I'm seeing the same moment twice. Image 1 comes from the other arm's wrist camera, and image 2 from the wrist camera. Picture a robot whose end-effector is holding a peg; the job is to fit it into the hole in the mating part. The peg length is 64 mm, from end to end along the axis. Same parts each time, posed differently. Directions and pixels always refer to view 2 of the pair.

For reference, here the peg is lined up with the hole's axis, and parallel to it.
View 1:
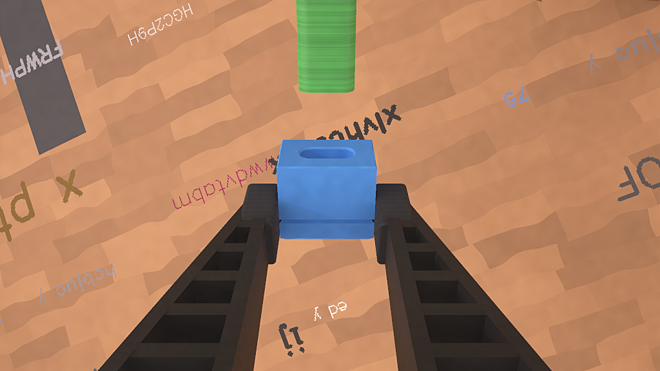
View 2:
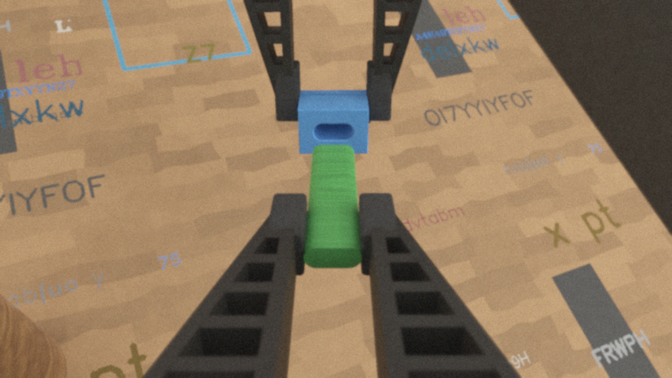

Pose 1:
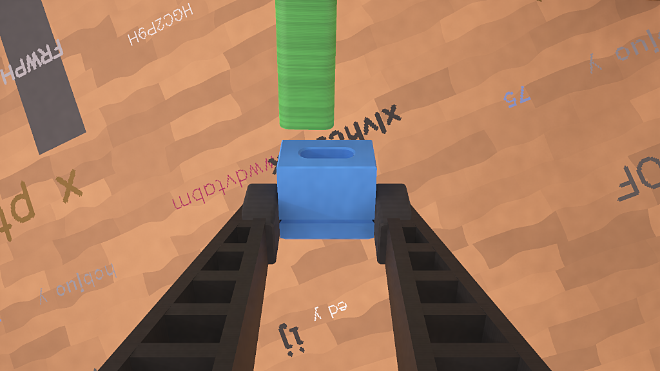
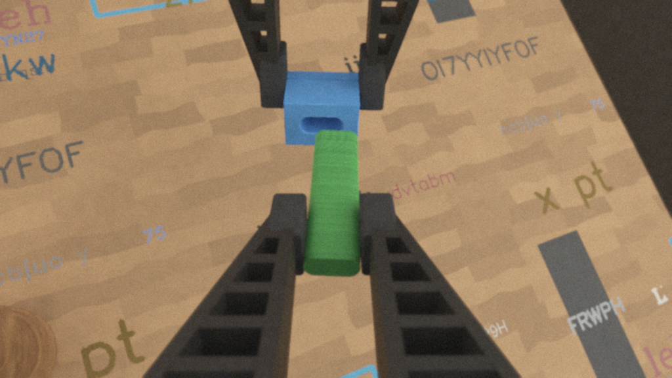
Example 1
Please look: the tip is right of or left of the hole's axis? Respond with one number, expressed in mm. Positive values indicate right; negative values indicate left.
5.6
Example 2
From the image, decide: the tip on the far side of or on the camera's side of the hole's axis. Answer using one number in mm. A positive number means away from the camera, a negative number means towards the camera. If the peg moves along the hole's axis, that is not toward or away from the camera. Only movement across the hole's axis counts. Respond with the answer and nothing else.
-1.1
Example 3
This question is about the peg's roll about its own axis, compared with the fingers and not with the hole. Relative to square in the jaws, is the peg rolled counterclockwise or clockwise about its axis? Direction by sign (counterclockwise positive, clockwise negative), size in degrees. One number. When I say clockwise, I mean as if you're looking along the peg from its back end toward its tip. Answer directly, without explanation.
-2
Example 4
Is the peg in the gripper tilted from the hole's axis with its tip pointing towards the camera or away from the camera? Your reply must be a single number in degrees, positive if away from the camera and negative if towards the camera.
4
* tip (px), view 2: [336, 138]
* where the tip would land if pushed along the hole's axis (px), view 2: [336, 123]

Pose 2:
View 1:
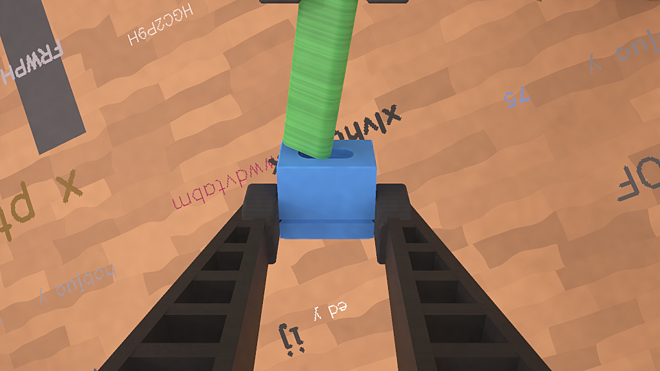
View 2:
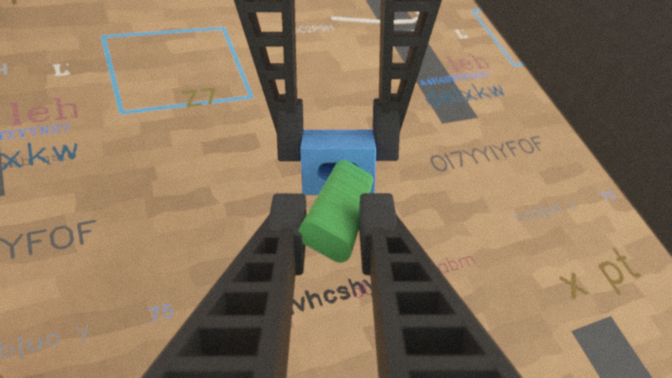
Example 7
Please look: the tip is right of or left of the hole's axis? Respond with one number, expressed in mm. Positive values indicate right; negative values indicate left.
5.7
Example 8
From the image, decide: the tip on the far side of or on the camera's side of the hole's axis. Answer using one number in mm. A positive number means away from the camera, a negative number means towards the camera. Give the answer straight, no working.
0.4
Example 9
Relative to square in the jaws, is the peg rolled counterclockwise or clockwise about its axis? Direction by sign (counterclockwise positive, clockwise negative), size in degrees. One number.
-29
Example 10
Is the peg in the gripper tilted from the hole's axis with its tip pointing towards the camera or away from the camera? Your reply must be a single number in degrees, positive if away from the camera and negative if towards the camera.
6
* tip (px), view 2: [354, 174]
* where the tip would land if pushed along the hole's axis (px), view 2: [353, 172]

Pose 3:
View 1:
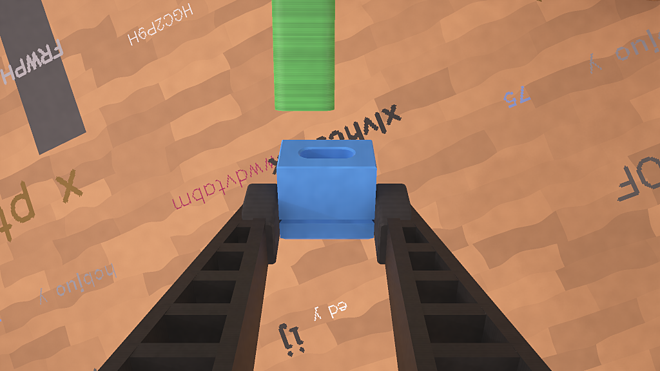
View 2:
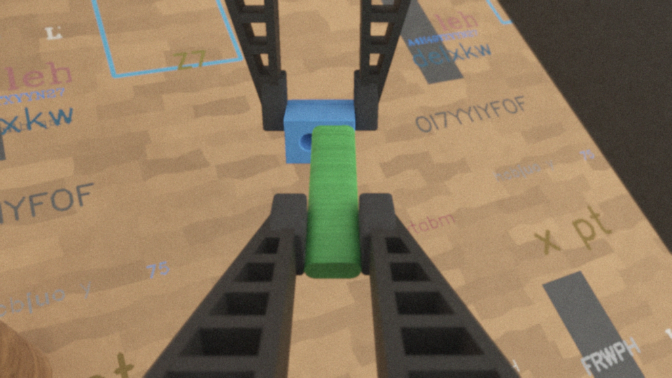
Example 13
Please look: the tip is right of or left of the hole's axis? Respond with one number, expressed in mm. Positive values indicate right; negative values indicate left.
5.0
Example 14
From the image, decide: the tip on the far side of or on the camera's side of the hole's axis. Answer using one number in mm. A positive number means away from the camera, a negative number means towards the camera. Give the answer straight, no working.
-11.8
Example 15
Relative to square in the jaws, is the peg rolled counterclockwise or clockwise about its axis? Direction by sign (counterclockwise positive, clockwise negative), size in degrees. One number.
0
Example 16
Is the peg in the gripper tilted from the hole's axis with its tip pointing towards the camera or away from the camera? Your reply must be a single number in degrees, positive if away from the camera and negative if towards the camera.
-11
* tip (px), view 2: [333, 132]
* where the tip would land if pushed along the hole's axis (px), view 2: [333, 114]

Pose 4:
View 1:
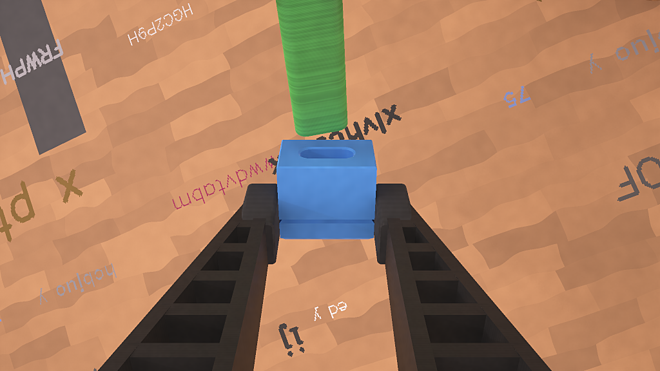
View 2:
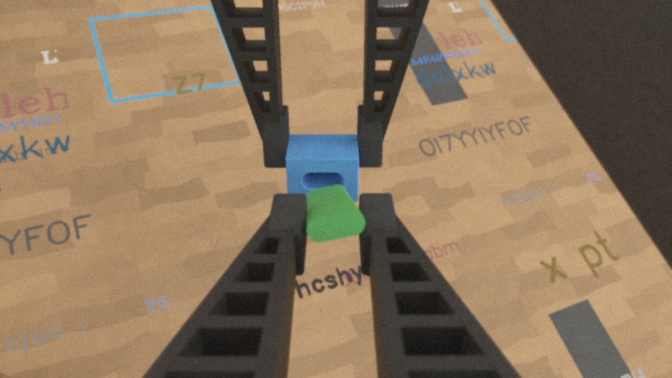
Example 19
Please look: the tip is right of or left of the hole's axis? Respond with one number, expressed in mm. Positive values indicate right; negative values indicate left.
1.6
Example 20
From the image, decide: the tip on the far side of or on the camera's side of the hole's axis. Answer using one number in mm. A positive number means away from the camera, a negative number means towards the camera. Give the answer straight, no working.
1.9
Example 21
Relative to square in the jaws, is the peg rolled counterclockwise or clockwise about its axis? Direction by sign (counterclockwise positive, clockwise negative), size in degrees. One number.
11
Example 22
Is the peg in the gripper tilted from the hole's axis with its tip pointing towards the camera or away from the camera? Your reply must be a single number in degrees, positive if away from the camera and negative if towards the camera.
23
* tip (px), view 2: [326, 195]
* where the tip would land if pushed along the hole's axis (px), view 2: [326, 185]

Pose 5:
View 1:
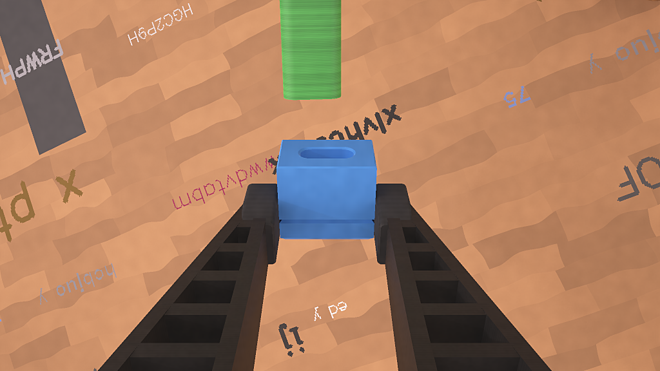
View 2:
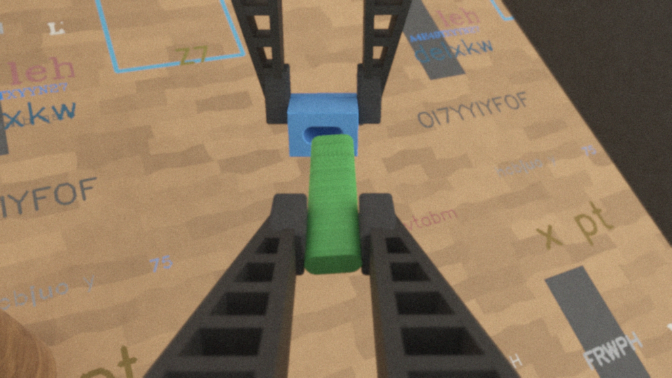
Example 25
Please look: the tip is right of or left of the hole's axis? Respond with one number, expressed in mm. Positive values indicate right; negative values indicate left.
3.5
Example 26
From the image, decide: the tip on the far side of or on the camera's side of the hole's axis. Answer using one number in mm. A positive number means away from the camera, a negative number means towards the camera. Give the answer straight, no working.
-5.3
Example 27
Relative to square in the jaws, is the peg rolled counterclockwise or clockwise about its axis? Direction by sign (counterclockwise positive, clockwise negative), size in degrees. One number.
4
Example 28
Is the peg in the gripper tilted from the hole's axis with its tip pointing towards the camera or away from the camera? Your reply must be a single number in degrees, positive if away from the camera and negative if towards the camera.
-6
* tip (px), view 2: [332, 142]
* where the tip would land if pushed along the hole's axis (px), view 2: [332, 123]
